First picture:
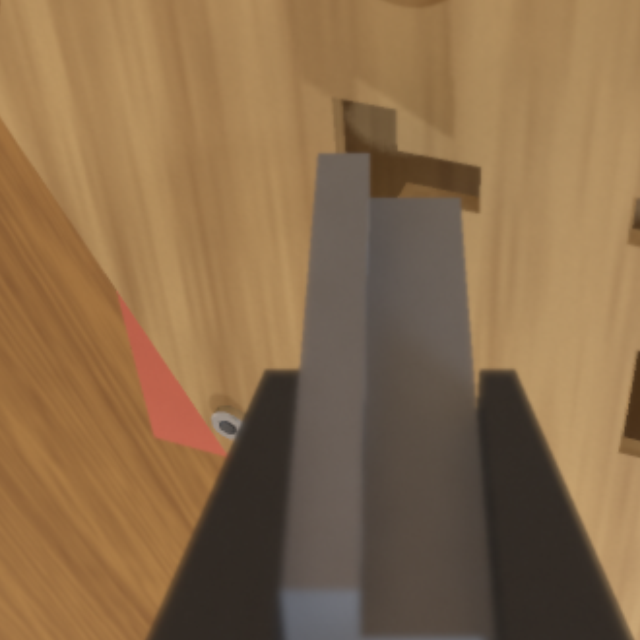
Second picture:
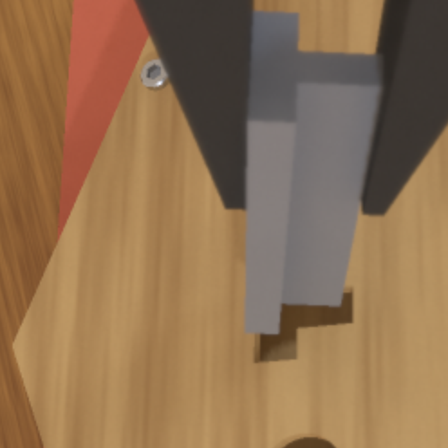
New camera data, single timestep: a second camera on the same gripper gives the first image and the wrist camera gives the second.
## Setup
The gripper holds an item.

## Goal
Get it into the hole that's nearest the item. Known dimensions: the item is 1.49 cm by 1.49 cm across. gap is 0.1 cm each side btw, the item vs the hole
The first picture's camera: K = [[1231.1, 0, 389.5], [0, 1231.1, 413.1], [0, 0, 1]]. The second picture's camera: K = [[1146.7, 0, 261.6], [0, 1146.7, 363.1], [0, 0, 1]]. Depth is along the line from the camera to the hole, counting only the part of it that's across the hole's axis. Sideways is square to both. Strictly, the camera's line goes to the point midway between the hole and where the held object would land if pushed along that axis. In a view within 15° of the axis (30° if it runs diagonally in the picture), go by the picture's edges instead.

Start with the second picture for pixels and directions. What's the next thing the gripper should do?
Tilt the item's tail end 20.1 degrees left and 5.5 degrees down in the image, pivoting on its tip. Then push it straight in.
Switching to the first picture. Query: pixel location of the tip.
[390, 214]
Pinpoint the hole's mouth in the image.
[407, 176]
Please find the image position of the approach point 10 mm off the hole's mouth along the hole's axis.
[376, 231]
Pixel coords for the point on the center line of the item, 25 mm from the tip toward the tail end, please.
[390, 364]
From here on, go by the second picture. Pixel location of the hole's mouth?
[303, 309]
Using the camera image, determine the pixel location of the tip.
[293, 291]
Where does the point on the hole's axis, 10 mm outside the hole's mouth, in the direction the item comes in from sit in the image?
[284, 289]
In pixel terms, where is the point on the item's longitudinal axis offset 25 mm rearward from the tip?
[301, 213]
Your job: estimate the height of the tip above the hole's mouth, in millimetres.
7.4
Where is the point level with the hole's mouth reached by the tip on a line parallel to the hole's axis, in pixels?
[307, 306]
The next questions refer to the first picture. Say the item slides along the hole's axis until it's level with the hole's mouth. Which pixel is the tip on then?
[412, 174]
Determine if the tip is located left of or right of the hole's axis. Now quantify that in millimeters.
0.4 mm right
